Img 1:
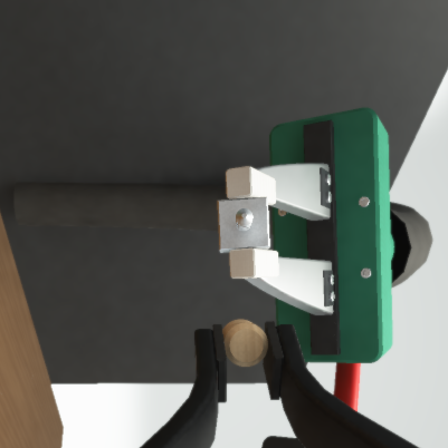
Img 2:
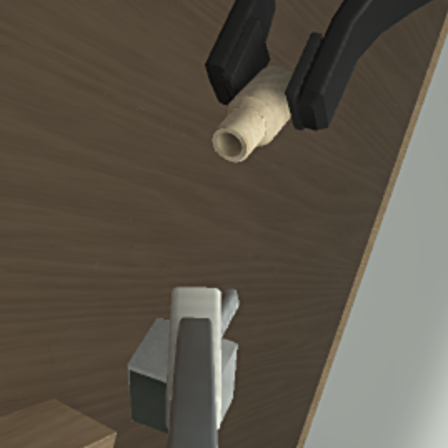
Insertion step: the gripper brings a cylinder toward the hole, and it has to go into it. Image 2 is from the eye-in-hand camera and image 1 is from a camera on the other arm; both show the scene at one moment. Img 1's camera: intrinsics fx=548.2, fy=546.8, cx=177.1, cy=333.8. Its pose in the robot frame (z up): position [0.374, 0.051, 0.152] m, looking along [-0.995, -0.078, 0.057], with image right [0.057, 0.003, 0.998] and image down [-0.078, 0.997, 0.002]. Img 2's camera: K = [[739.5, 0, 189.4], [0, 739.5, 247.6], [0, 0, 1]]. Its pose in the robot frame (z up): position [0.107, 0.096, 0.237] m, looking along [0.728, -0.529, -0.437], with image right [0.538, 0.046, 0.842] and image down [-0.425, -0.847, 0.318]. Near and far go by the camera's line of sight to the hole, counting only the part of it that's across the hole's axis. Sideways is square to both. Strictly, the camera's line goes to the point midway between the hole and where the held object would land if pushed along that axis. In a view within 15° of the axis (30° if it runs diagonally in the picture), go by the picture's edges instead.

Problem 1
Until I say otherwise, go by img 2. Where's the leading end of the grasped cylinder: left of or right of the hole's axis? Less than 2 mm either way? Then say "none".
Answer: Right
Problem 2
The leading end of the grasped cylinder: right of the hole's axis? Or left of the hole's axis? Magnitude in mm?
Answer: Right, 18.5 mm
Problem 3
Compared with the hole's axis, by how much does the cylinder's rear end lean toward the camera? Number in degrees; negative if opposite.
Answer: 2.8
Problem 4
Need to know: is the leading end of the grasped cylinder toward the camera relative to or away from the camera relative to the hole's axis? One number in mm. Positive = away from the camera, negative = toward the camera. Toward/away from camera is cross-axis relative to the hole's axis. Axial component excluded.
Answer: 29.0
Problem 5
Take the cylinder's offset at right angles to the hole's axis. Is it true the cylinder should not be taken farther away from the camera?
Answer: Yes
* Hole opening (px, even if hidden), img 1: (237,336)
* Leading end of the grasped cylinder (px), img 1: (244,215)
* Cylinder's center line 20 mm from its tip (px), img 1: (243,223)
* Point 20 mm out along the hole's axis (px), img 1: (231,330)
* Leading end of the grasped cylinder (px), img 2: (233,290)
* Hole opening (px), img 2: (229,144)
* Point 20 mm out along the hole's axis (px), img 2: (176,203)
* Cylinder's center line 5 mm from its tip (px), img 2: (224,306)
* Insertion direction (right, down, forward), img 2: [0.48, -0.58, 0.66]
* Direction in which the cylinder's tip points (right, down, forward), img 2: [0.40, -0.60, 0.69]
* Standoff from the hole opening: 2.7 mm
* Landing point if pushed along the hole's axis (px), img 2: (238,282)
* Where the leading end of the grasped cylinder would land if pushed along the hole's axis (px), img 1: (245,214)
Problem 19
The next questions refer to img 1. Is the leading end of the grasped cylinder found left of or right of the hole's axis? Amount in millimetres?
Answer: Right, 2.0 mm
